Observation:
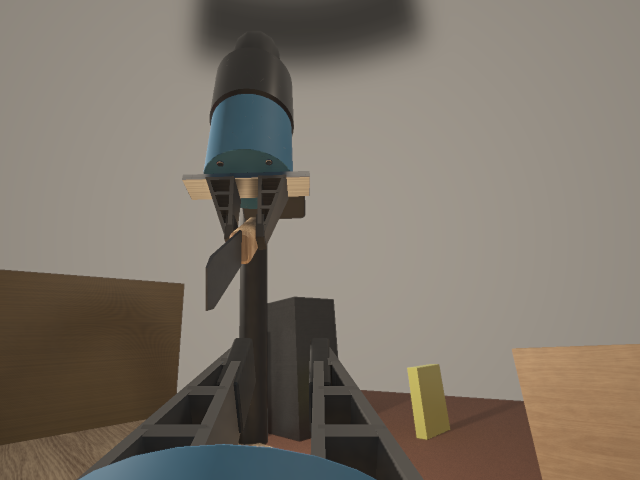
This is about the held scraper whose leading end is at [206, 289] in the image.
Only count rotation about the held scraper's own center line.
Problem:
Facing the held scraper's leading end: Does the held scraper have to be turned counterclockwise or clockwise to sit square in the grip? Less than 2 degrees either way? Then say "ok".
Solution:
Counterclockwise
